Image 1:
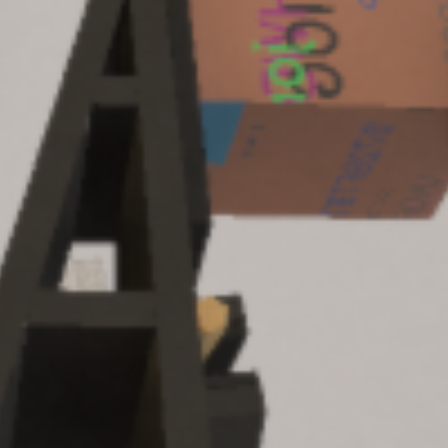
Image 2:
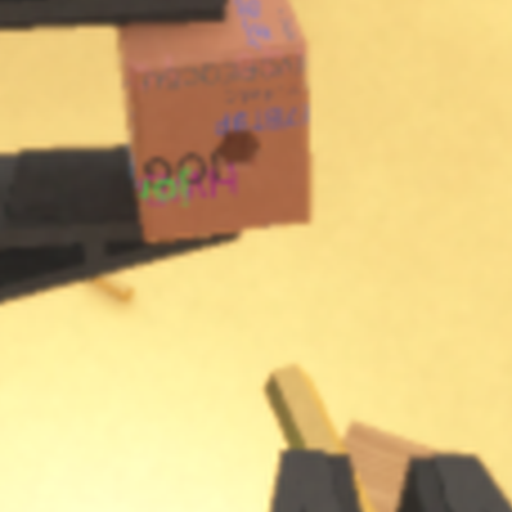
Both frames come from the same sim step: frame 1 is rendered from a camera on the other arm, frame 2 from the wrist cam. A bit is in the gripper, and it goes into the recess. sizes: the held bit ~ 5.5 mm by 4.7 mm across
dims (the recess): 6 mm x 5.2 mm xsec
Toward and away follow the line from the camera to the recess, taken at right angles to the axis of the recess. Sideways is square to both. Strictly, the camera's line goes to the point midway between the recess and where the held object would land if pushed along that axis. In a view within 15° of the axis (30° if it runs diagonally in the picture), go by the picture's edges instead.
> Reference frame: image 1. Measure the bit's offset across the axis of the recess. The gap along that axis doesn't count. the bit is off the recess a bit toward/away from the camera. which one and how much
toward, 2.0 mm
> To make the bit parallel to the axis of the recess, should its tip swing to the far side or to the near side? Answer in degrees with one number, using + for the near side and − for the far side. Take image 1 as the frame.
-6
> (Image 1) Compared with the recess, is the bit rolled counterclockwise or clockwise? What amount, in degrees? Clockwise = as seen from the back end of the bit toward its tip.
counterclockwise, 5°
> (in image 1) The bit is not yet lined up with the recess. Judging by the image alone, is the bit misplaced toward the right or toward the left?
Toward the right
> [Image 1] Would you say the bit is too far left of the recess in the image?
No
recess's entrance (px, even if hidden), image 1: [281, 107]
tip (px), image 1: [209, 314]
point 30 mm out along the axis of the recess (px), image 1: [231, 234]
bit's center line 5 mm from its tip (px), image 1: [203, 325]
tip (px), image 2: [285, 381]
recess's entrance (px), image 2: [238, 149]
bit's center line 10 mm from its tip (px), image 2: [312, 440]
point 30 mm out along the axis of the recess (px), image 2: [277, 280]
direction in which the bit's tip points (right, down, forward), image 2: [-0.16, -0.71, 0.69]
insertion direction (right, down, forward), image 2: [-0.05, -0.72, 0.69]
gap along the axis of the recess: 4.88 cm
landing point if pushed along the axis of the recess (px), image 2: [221, 148]
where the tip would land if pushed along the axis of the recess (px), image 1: [286, 126]
